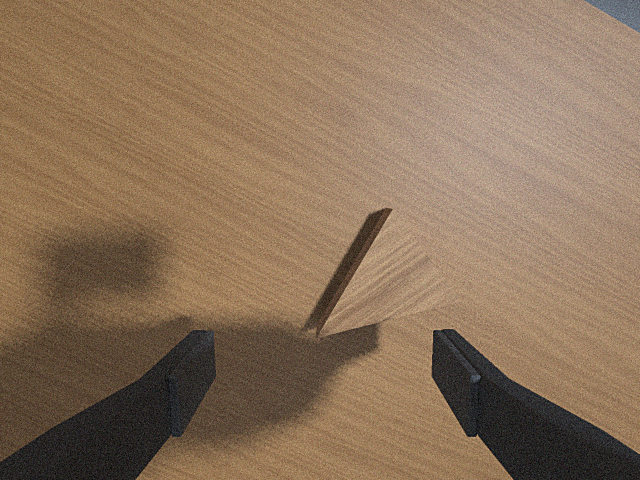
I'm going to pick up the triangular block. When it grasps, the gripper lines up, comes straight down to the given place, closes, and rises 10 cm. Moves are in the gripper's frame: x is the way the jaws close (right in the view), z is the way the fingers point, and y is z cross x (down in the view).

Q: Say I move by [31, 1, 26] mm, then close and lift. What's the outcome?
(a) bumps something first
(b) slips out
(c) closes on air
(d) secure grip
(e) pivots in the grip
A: d
